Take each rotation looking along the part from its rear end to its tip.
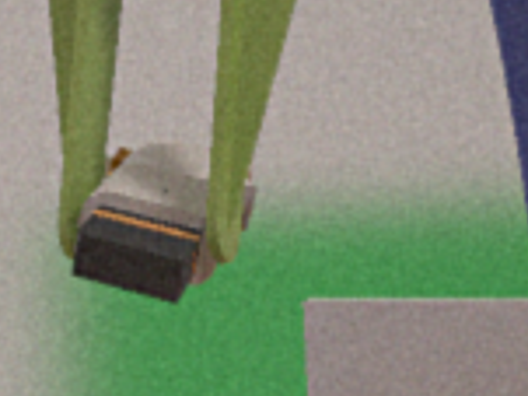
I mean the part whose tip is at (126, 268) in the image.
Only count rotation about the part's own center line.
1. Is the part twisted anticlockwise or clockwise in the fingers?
Anticlockwise

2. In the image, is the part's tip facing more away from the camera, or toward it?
Toward

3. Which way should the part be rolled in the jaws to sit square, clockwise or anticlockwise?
Clockwise
